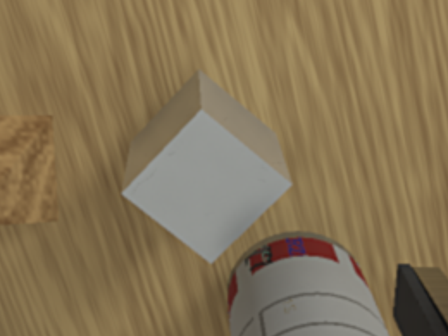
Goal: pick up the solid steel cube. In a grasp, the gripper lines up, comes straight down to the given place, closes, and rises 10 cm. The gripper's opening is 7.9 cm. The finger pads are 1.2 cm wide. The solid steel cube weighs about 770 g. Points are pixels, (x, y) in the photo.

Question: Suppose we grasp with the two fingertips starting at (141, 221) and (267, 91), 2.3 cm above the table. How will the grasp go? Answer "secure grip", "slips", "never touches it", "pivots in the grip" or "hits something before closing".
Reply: secure grip
